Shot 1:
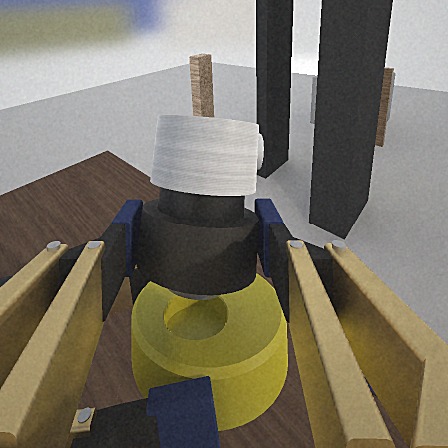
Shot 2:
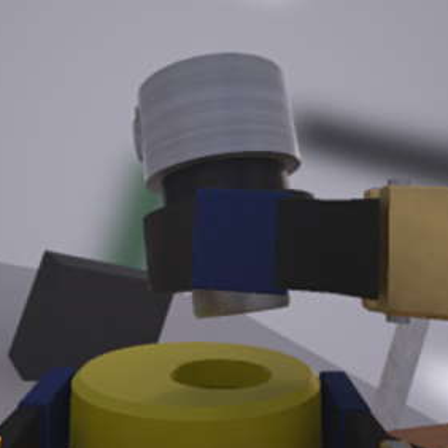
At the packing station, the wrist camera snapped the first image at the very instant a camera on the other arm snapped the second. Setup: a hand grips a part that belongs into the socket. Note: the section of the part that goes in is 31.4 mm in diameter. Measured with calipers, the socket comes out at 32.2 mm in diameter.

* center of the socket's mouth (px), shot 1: (195, 311)
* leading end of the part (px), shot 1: (194, 282)
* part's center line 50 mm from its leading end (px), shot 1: (203, 174)
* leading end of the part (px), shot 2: (242, 312)
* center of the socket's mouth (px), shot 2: (220, 372)
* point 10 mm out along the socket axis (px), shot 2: (220, 339)
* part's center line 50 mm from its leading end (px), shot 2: (221, 164)
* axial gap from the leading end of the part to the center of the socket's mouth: 18.9 mm
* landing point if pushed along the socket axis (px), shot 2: (242, 373)
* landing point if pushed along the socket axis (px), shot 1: (195, 323)

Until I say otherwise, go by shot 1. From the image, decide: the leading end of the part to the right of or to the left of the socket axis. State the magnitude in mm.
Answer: left, 0.4 mm

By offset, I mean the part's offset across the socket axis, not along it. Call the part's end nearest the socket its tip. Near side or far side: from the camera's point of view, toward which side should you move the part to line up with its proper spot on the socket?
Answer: Far side

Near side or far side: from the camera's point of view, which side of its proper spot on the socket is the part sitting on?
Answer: Near side

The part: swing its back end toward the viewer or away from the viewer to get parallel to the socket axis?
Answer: toward

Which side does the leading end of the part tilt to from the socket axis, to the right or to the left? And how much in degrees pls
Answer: left, 6°

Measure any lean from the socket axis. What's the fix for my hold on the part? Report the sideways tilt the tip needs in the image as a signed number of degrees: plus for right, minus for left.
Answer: 6°

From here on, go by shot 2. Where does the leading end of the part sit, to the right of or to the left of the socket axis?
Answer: right

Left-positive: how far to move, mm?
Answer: 7.2 mm
